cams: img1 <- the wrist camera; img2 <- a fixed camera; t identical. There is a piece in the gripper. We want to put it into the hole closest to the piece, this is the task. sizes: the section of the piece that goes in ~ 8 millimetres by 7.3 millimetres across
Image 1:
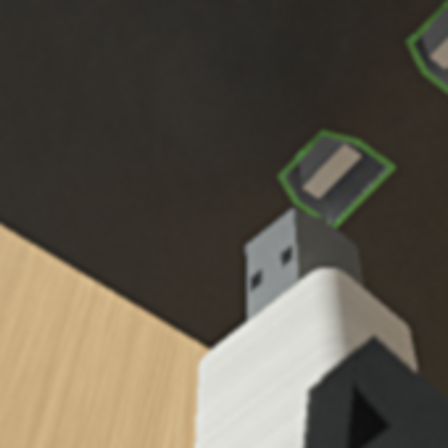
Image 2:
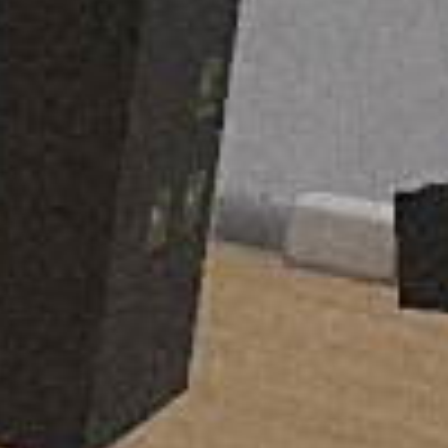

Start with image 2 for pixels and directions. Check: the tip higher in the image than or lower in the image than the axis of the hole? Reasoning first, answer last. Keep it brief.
Tip at (224, 213), hole at (159, 218)
Gap along the axis ≈ 10.9 mm
Pushed straight in, it lands at (156, 200)
Its miss has a component of 17.2 px toward the top of the picture
Scale that way ≈ 6.57 px/mm
Offset = 17.2 / 6.57 = 2.6 mm
So: Higher
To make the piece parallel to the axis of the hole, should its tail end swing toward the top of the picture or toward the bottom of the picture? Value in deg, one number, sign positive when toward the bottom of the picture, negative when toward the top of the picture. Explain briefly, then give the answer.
Tip at (224, 213)
20 mm back along its center line: (350, 238)
If it were straight, that would be at (352, 238)
The difference has a component of 0.8 px toward the bottom of the picture
At about 6.68 px/mm, that's 0.8 / 6.68 = 0.1 mm
Its tail end leans asin(0.1 / 20) = 0° that way
So: 0
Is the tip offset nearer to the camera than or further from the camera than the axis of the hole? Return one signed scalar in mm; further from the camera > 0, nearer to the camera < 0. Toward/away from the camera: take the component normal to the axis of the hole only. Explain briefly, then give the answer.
Image 2: tip at (224, 213), hole at (159, 218)
Image 1: tip at (297, 248), hole at (332, 176)
Let g be the gap along the axis, d the offset away from image 2's camera, and s the offset downward in image 2
s ≈ -2.6 mm
In image 2 it looks 9.6 mm out along the axis: 0.97 g + 0.26 d = 9.6
In image 1 it looks -4.4 mm across the axis (right is positive): 0.9 d + 0.45 s = -4.4
Solving: g = 10.9 mm, d = -3.6 mm
So: -3.6
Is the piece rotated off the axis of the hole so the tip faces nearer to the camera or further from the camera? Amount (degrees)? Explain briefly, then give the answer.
If it were straight, the piece would be seen about 76° from end-on
It's seen about 74° from end-on
Its tail end leans 76 - 74 = 2° nearer to the camera, so its tip points further from the camera
So: Further, 2°
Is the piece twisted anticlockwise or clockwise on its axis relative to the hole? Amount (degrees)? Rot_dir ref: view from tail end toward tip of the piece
Clockwise, 6°
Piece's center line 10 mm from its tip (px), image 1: (303, 328)
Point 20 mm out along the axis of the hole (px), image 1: (359, 313)
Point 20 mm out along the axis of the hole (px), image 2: (284, 242)
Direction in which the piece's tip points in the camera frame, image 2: [-0.95, -0.18, 0.26]
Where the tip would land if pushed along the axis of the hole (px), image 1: (288, 179)
